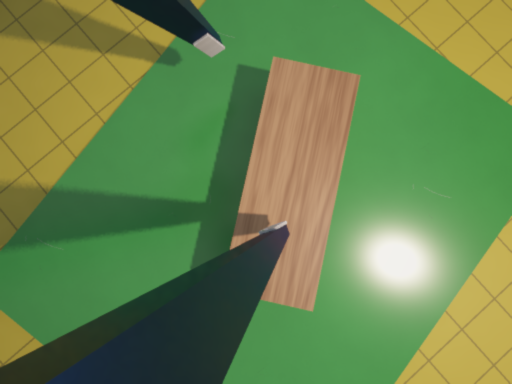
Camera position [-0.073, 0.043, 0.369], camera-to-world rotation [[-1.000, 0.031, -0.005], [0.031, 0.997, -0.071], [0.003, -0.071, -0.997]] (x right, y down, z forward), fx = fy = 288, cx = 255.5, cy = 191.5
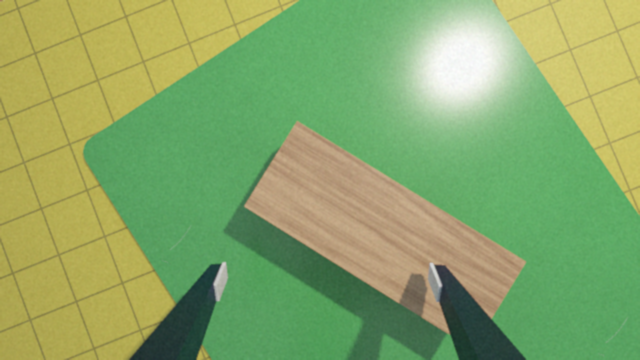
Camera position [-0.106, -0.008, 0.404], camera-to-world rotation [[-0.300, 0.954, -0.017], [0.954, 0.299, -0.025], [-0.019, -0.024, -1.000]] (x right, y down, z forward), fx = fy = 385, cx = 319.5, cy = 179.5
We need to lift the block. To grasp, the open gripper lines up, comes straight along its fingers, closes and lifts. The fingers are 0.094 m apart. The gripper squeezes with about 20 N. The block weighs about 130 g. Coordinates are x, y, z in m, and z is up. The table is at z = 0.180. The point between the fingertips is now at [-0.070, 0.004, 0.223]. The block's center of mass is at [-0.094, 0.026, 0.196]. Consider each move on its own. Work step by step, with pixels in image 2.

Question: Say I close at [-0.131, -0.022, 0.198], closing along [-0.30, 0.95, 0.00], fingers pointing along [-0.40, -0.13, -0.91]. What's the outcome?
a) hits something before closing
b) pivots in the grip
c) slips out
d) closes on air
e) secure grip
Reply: Open fingertips: [227, 137] and [402, 136]
Their height above the table: 0.018 m
Way in: clear.
The fingers overlap it by 0.018 m from their tips.
They meet a corner or a slope.
That's too steep for friction to hold.
Answer: c

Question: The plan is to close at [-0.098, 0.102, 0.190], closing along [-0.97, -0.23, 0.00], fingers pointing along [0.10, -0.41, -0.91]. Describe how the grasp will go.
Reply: Open fingertips: [507, 349] and [517, 178]
Their height above the table: 0.010 m
Way in: clear.
Between the pads: nothing. They close 0.001 m to the side of it.
Answer: The fingers miss it, and close on air.
